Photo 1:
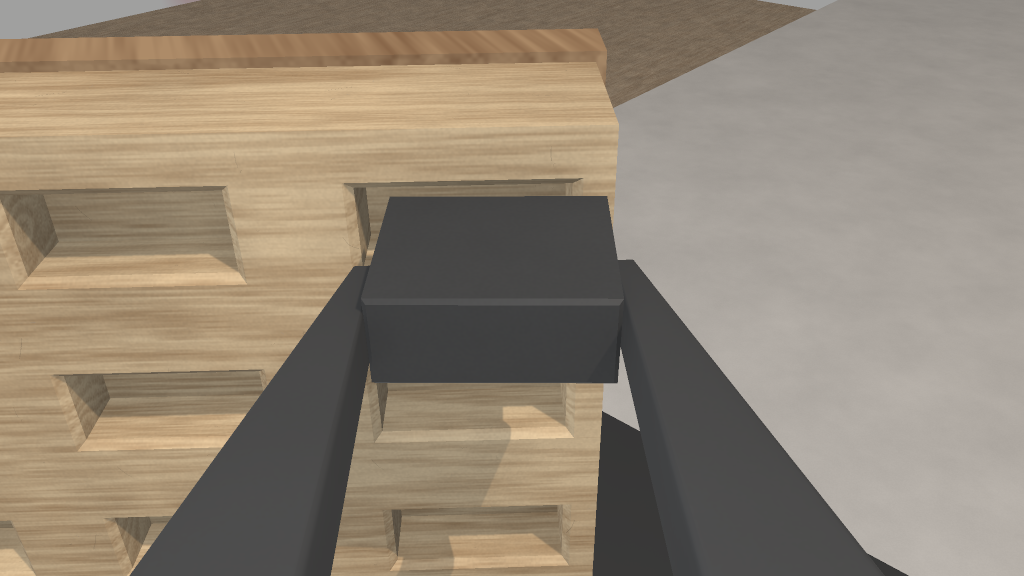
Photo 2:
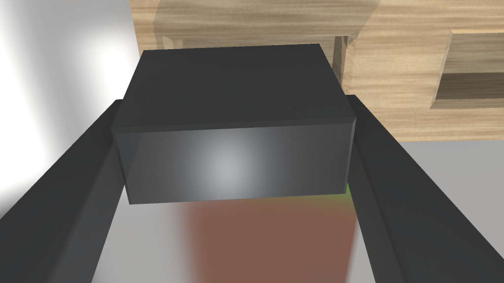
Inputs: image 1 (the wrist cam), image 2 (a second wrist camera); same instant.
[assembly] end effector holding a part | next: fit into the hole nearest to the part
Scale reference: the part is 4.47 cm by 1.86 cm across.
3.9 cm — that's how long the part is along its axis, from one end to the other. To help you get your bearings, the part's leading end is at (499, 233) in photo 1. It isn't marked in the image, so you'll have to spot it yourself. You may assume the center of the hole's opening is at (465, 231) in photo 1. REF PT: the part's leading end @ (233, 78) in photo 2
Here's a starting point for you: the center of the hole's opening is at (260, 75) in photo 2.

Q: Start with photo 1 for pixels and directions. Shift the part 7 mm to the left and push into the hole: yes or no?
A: No. Tilt the part's rear end 3 deg to the right, pivoting on its leading end. Then make that move, and slide it straight in.

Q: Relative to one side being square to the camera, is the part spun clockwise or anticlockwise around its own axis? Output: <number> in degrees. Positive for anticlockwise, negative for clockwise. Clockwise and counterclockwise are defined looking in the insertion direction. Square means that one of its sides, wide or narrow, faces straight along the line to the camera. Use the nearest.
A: 4
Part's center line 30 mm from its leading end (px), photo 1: (494, 316)
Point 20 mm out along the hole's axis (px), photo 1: (463, 280)
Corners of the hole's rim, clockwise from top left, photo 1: (352, 191), (573, 187), (571, 269), (362, 274)
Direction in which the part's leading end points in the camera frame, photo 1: [0.01, -0.56, 0.83]
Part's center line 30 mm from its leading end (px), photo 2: (235, 140)
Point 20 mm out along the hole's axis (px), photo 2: (262, 114)
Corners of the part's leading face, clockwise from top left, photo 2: (147, 51), (315, 45), (311, 103), (157, 109)
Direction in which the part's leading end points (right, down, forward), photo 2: [-0.05, -0.56, 0.83]
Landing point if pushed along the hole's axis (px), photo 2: (233, 76)
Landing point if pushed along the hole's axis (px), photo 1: (499, 230)

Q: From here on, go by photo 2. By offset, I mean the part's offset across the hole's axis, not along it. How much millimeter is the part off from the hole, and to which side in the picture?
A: 7 mm to the left
